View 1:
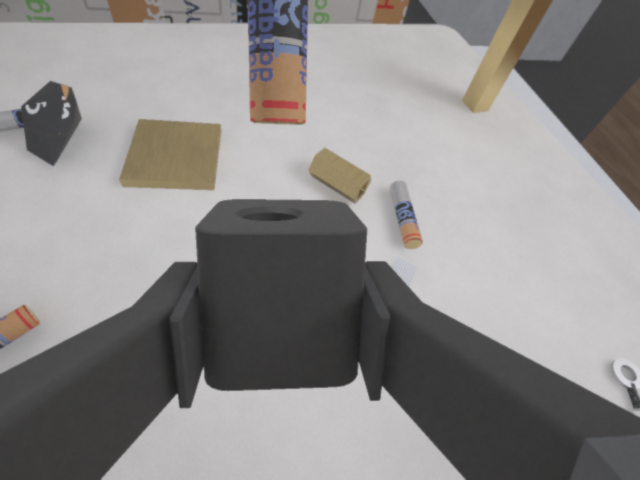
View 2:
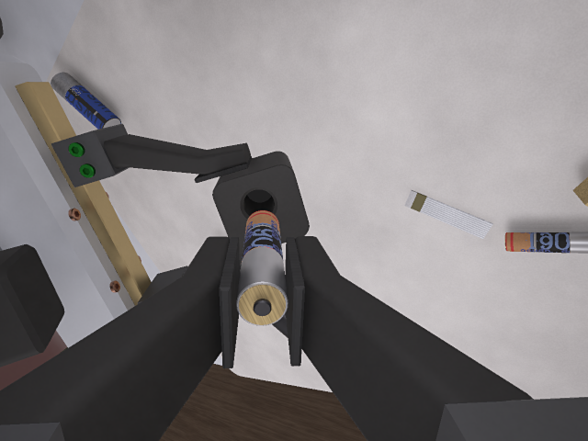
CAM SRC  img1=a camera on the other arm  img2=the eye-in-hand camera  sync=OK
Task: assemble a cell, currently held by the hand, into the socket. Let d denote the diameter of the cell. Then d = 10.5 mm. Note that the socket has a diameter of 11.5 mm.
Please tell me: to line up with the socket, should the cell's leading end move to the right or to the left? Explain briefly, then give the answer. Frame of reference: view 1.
Tip at (278, 123), socket at (270, 213)
Gap along the axis ≈ 17.0 mm
Pushed straight in, it lands at (278, 212)
Its miss has a component of 7.8 px to the right
Scale that way ≈ 5.03 px/mm
Offset = 7.8 / 5.03 = 1.6 mm
Answer: Left
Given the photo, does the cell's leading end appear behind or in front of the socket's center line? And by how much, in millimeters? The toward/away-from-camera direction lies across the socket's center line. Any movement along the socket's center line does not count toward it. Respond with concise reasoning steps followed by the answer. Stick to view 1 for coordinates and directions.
View 1: tip at (278, 123), socket at (270, 213)
View 2: tip at (262, 225), socket at (258, 205)
Let g be the gap along the axis, d the offset away from view 1's camera, and s the offset to the right in view 1
s ≈ 1.5 mm
In view 1 it looks 16.9 mm out along the axis: 0.98 g + 0.21 d = 16.9
In view 2 it looks 1.5 mm across the axis (right is positive): 0.93 d + 0.37 s = 1.5
Solving: g = 17.0 mm, d = 1.0 mm
Answer: Behind, 1.0 mm
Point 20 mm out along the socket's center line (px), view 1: (269, 106)
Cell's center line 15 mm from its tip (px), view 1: (278, 36)
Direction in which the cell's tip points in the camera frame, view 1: [-0.03, 0.96, 0.27]
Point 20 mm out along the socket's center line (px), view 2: (258, 225)
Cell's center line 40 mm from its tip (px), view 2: (262, 294)
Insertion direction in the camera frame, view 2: [-0.08, -0.34, 0.94]
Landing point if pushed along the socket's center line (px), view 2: (262, 208)
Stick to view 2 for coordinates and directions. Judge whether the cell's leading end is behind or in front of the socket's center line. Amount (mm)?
Behind, 1.1 mm
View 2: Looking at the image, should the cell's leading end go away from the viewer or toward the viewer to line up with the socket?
Toward
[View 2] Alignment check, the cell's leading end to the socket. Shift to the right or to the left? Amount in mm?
Left, 1.4 mm
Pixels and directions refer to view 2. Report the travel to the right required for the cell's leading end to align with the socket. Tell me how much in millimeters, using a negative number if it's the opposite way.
-1.4
